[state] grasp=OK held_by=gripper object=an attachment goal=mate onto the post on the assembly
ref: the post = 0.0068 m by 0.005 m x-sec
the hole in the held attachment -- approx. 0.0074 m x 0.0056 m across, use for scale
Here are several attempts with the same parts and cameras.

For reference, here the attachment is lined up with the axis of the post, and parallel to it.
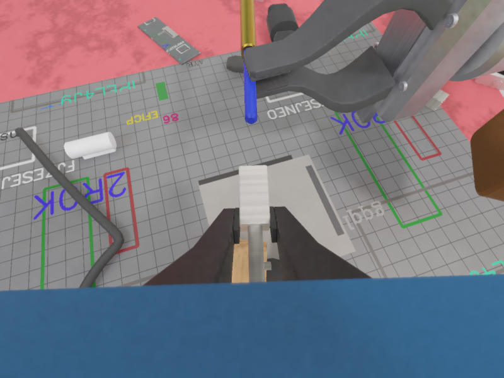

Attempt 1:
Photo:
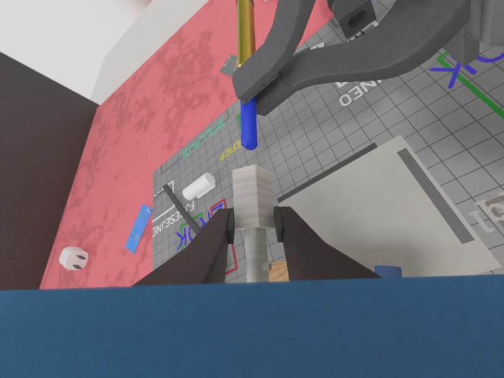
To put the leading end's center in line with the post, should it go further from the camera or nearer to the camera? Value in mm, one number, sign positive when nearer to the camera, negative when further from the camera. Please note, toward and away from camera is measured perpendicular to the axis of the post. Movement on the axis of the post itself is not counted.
1.1
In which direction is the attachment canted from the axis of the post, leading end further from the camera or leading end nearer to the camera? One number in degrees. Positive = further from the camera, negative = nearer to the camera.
-7.0
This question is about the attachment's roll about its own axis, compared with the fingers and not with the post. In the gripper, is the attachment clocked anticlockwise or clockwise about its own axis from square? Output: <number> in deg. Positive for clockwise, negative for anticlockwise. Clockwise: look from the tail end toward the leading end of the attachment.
-31.3
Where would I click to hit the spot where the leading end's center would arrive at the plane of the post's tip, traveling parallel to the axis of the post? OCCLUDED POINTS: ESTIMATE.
(251, 149)
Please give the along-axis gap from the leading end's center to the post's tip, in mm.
9.1 mm

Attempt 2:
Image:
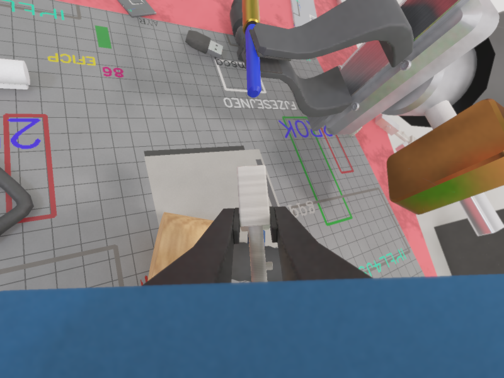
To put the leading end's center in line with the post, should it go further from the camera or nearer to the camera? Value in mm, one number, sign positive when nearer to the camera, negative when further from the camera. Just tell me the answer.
3.6
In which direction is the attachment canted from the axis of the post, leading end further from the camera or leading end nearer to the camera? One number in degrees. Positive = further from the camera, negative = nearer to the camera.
-3.4
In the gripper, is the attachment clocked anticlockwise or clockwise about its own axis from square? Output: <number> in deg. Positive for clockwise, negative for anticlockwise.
0.1
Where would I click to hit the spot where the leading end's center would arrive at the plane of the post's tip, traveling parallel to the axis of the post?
(248, 100)
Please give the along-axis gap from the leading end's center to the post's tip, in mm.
32.7 mm
